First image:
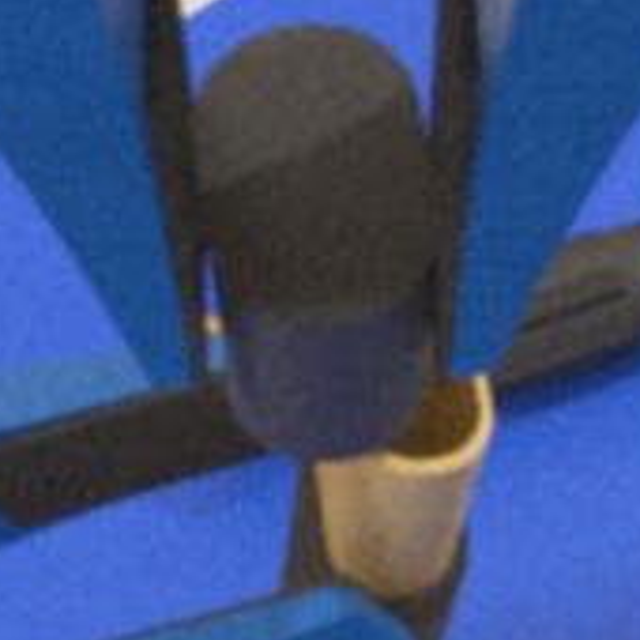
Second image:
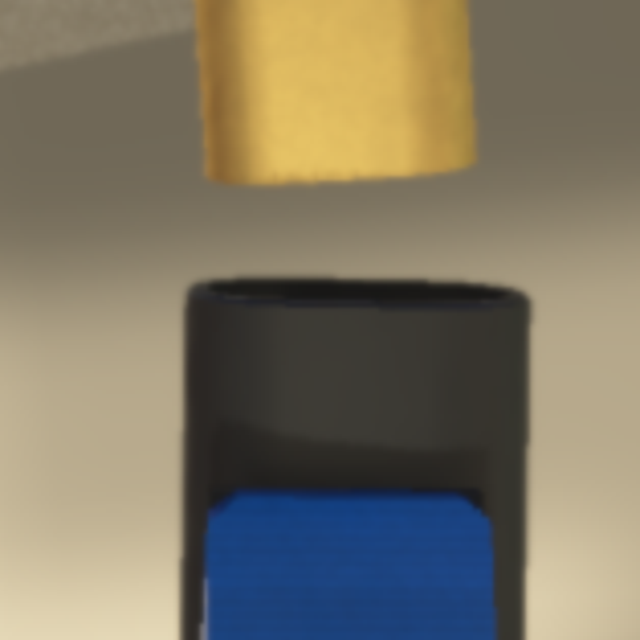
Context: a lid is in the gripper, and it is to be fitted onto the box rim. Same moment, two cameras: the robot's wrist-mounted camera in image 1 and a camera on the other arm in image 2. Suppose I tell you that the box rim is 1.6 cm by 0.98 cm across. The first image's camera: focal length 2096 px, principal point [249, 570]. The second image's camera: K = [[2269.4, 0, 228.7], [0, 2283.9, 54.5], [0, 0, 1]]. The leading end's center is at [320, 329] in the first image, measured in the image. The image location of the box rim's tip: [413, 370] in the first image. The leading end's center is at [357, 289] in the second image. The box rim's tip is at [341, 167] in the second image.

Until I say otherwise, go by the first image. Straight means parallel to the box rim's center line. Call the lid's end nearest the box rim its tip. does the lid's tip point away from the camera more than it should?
yes
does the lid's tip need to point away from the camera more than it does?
no
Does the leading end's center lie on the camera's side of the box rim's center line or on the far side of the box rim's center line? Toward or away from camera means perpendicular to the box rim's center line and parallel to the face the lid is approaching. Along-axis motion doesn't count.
Camera's side
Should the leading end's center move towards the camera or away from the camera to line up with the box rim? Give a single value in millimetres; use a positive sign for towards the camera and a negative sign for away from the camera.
-1.6
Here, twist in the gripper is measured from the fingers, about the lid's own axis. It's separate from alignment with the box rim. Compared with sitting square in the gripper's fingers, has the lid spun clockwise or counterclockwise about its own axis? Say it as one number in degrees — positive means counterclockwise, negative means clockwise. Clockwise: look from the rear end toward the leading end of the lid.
+6
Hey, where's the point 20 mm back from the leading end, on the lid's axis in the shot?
[315, 184]
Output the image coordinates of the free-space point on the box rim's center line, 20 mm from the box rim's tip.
[448, 211]
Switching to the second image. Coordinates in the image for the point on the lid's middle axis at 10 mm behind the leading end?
[354, 466]
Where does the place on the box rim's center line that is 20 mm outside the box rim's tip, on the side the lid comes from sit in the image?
[362, 496]
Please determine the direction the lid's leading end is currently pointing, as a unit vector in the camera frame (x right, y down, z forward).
[0.02, -1.00, 0.00]
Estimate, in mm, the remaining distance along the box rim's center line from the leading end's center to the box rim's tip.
6.0 mm
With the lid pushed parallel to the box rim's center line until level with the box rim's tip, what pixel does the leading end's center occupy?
[350, 185]
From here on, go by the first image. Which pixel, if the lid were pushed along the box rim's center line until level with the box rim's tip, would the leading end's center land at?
[314, 373]
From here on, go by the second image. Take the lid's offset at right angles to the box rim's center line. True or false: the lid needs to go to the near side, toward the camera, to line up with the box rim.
False
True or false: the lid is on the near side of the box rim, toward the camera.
True
